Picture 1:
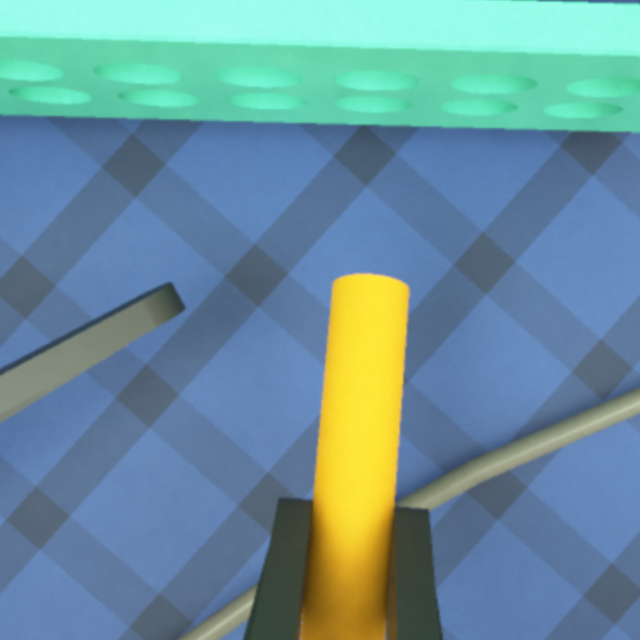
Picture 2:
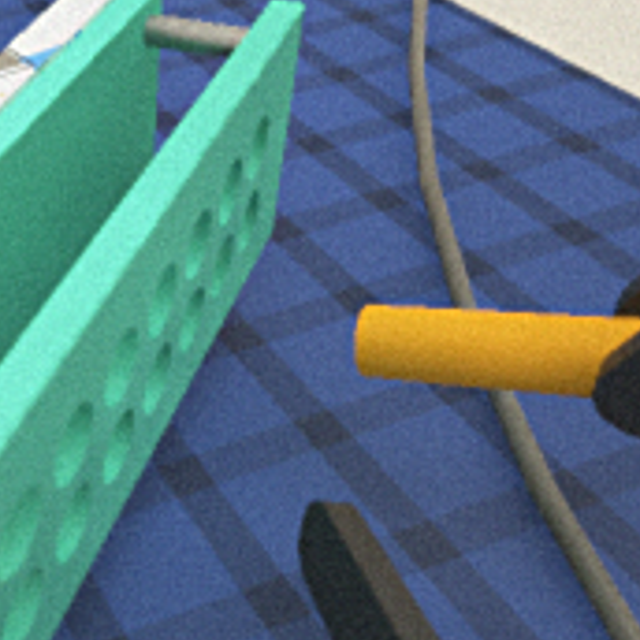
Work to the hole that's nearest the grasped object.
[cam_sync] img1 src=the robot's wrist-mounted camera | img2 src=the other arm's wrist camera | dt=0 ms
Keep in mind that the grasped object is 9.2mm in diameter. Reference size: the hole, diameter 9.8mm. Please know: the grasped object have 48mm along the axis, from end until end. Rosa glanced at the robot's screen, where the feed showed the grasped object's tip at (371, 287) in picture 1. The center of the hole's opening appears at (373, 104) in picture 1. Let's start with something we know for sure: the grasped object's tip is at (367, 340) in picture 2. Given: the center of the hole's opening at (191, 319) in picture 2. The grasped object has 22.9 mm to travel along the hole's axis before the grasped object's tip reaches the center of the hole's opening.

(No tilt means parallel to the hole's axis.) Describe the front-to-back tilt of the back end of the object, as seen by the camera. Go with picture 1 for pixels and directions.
Leaning toward the camera
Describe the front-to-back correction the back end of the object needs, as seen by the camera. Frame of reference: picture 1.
Leaning away from the camera
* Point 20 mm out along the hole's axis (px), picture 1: (370, 265)
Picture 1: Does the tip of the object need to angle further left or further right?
Further left
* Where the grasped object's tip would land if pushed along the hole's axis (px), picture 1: (374, 96)
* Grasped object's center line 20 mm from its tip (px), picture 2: (544, 353)
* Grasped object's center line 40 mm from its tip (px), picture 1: (343, 632)
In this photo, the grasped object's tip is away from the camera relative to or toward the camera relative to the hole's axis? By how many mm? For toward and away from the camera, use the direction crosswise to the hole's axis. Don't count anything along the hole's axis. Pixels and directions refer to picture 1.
Toward, 4 mm
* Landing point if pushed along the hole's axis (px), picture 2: (194, 294)
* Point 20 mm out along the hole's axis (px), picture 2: (338, 360)
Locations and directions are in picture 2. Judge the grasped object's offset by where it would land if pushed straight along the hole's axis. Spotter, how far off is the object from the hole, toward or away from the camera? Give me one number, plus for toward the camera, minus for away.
+3 mm
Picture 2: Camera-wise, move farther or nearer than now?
Farther
